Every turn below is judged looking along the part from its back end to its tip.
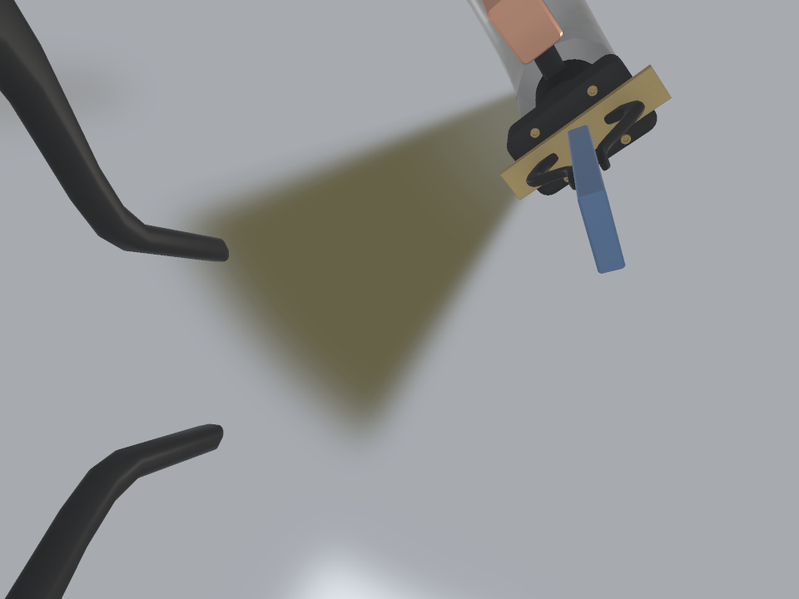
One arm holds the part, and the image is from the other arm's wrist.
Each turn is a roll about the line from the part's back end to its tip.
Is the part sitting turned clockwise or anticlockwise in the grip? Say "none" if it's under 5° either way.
Anticlockwise
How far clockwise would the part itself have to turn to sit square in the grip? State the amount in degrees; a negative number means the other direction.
18
